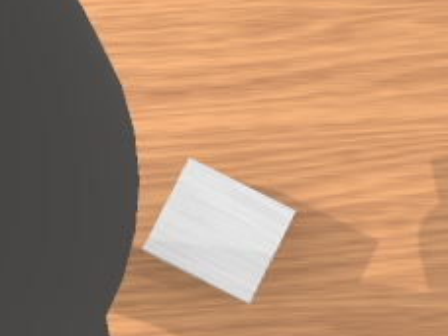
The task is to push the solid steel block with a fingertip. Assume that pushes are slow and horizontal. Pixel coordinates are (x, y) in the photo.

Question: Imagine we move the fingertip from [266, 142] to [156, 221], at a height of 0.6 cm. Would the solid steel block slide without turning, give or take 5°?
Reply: No
